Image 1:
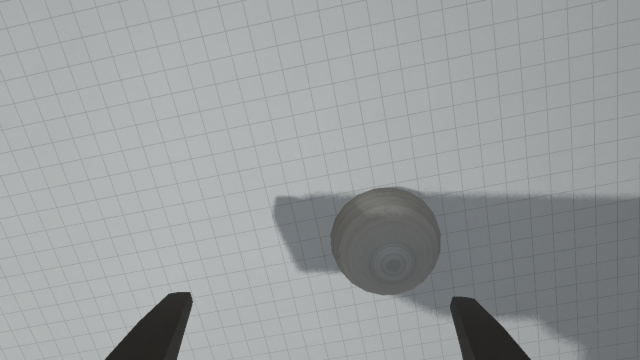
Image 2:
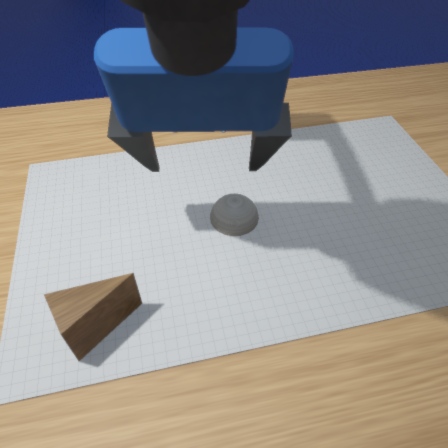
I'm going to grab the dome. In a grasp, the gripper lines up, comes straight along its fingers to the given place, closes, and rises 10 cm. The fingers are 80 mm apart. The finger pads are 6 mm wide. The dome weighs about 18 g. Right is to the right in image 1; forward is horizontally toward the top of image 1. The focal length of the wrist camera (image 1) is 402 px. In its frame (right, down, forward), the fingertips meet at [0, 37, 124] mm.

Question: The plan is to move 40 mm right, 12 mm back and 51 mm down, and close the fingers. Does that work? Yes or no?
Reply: Yes
